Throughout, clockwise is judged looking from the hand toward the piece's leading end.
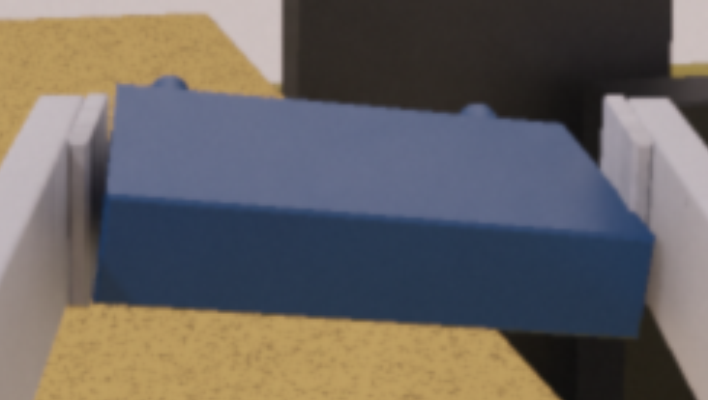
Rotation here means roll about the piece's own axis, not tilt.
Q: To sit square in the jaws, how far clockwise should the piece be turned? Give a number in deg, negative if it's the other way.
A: -7
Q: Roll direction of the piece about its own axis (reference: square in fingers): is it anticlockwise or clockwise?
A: Clockwise
